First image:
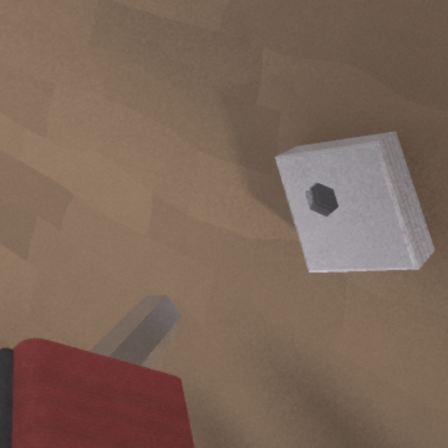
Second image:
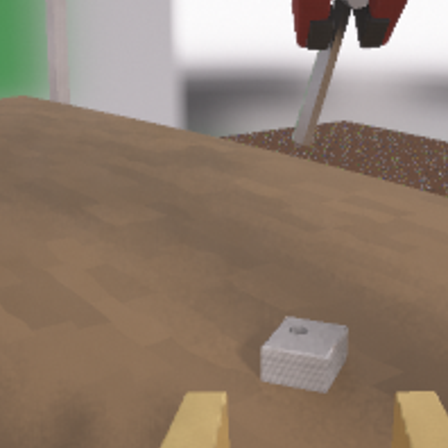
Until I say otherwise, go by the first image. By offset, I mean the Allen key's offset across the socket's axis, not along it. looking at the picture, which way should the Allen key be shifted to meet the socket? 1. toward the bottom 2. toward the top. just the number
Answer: 2
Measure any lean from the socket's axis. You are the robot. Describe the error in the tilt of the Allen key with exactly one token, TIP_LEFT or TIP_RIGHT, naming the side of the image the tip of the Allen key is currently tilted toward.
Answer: TIP_LEFT
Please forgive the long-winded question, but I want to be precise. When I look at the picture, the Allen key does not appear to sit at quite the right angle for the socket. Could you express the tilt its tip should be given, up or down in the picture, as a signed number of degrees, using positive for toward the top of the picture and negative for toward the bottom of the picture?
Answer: +6°
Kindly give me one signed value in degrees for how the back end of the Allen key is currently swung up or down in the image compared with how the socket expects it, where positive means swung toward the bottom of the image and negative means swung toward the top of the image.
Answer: -6°
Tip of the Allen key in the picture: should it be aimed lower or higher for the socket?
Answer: higher
